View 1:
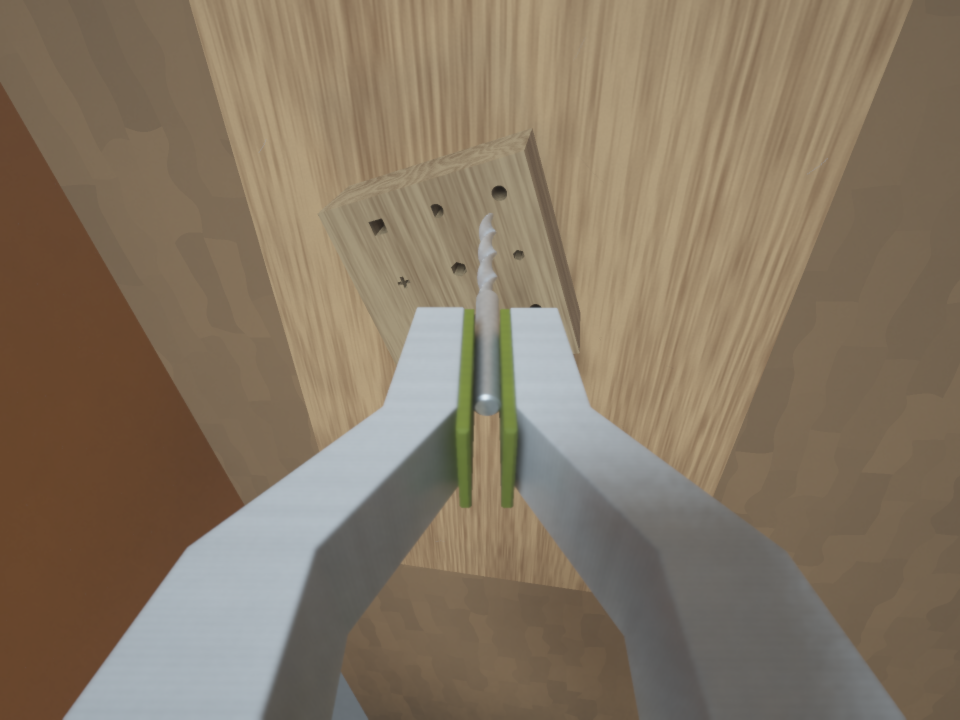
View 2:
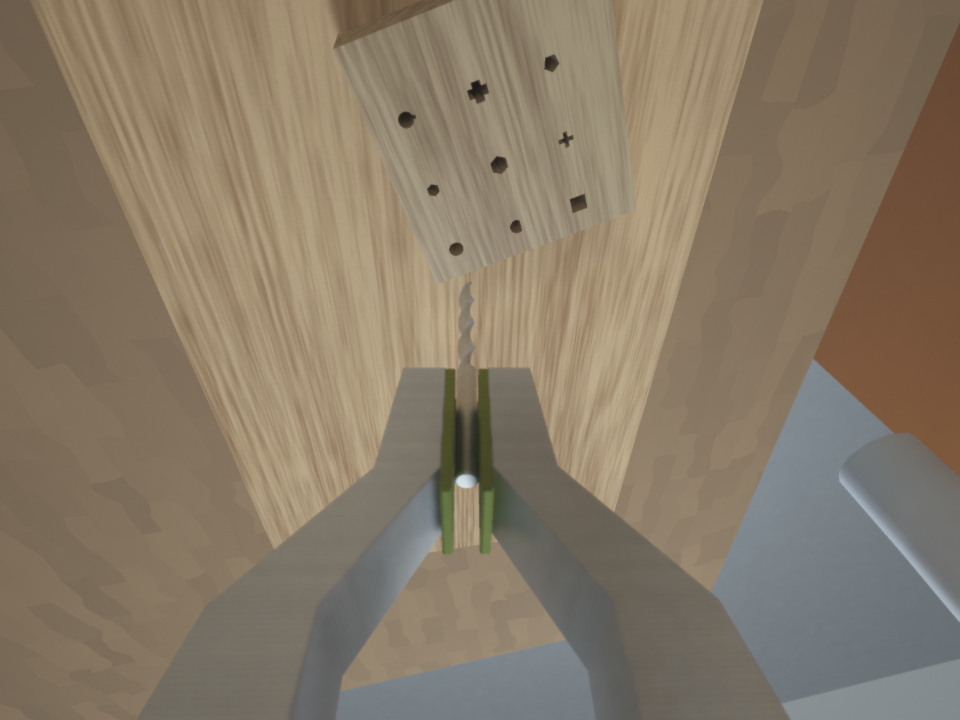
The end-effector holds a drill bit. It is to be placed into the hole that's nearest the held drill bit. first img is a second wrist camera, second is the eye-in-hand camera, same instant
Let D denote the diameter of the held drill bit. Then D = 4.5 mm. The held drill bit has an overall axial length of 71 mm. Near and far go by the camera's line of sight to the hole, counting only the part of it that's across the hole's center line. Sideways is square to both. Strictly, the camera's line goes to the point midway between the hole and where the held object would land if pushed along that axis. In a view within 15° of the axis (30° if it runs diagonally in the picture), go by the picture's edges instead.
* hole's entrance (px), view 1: (499, 193)
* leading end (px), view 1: (487, 219)
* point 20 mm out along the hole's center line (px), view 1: (489, 218)
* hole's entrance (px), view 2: (456, 249)
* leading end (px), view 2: (466, 287)
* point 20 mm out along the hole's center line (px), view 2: (465, 280)
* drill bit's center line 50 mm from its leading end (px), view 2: (466, 402)
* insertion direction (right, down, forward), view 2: [-0.18, -0.61, 0.77]
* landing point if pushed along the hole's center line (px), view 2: (456, 251)
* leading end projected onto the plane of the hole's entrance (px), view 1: (499, 191)

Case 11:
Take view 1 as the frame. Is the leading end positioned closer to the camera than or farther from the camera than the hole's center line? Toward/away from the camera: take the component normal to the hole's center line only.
closer

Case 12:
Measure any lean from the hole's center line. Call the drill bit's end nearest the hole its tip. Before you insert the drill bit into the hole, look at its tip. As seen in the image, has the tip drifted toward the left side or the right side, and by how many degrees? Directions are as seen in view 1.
The left side, 9 degrees

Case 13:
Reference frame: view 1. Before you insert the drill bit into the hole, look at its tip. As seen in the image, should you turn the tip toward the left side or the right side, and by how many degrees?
The right side, 9 degrees

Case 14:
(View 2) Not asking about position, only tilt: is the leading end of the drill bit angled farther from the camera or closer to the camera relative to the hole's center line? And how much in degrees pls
farther, 4°

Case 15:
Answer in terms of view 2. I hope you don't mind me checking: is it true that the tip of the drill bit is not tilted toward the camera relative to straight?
Yes
